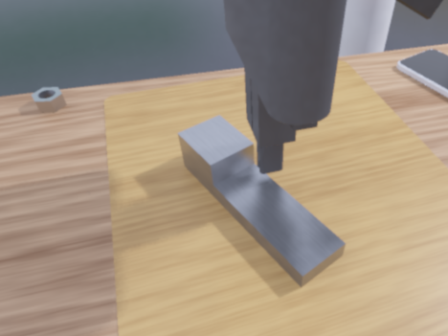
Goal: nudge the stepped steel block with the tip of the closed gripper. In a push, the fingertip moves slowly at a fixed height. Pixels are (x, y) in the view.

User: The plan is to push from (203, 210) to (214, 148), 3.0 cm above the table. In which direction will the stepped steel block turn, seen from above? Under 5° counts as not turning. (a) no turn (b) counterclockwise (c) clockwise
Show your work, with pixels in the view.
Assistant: In the view, it goes mostly up.
The center of mass is at (242, 183). Projected to the push's height, it's at (241, 168).
The push's line passes left of the center of mass.
Pushing up, left of the center of mass, turns it clockwise.
Answer: c
